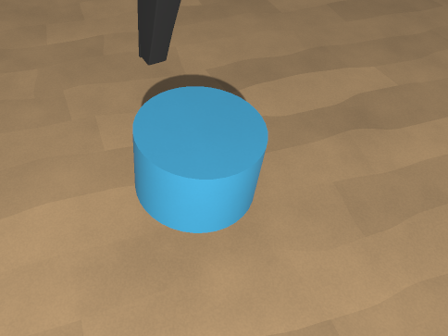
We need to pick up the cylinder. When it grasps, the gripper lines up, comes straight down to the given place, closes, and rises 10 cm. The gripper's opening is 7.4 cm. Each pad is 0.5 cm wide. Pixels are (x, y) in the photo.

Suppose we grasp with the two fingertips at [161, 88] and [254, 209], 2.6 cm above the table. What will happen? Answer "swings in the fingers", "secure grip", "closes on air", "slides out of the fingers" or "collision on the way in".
secure grip
